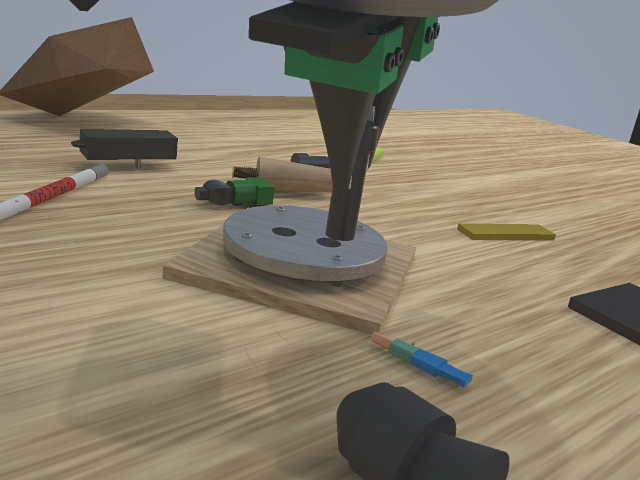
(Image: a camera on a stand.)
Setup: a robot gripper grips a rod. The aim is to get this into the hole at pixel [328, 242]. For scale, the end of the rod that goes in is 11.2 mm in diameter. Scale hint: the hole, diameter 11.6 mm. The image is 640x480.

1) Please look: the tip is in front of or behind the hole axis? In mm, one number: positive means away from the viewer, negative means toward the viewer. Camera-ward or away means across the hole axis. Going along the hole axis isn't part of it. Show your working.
Tip at [339, 235], hole at [328, 242]
Gap along the axis ≈ 21.8 mm
Pushed straight in, it lands at [331, 287]
Its miss has a component of 43.9 px toward the viewer
Scale that way ≈ 0.91 px/mm
Offset = 43.9 / 0.91 = 48.2 mm
Answer: -48.2
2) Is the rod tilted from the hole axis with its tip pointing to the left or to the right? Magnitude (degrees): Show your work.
Tip at [339, 235]
10 mm back along its center line: [344, 210]
If it were straight, that would be at [344, 210]
The difference has a component of 0.0 px to the right
At about 2.7 px/mm, that's 0.0 / 2.7 = 0.0 mm
Its rear end leans asin(0.0 / 10) = 0° that way
Answer: 0°
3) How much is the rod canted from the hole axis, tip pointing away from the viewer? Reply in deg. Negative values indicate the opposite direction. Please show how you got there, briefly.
If it were straight, the rod would be seen about 70° from end-on
It's seen about 70° from end-on
Its rear end leans 70 - 70 = 0°
Answer: 0
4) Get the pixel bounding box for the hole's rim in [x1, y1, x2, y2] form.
[316, 237, 341, 247]
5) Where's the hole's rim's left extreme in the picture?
[316, 240]
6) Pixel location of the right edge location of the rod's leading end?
[354, 237]
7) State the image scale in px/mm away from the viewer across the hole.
0.8
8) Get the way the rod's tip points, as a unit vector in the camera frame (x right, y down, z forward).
[-0.14, 0.92, 0.35]
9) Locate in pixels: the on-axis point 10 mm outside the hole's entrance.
[331, 222]
